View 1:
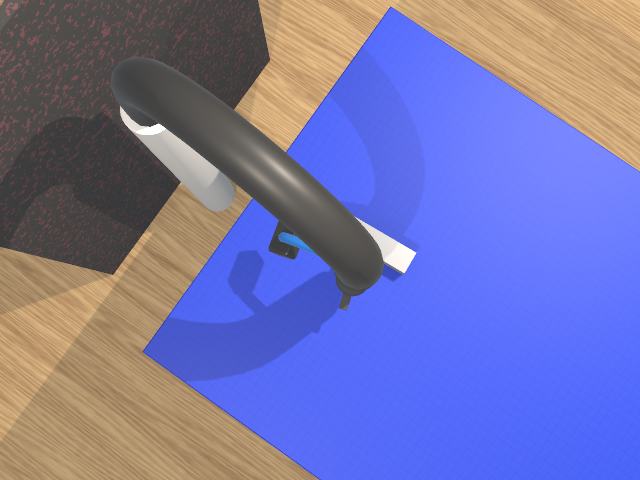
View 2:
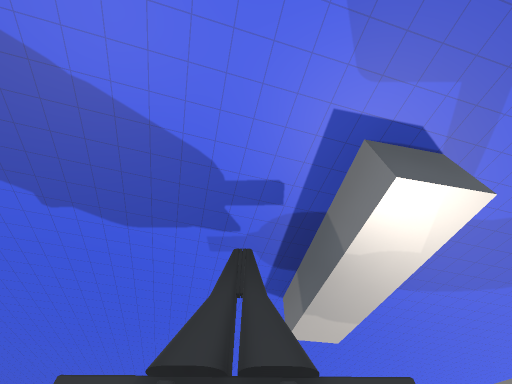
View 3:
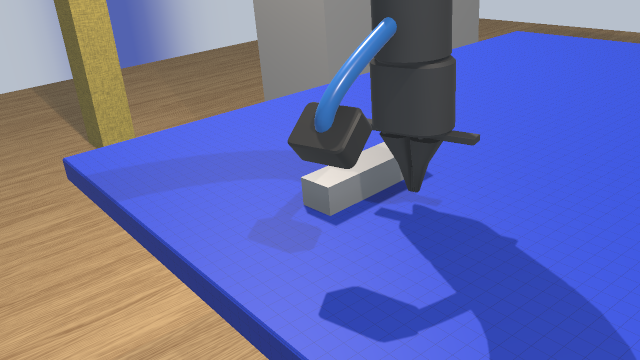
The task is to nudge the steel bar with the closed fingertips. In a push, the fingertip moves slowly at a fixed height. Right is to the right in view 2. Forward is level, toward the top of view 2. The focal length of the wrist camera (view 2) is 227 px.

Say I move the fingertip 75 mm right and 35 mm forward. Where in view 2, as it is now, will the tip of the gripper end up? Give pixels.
(410, 202)

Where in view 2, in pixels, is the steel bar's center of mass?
(347, 266)

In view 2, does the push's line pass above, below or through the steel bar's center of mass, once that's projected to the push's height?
Above it

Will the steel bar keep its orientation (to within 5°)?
No.
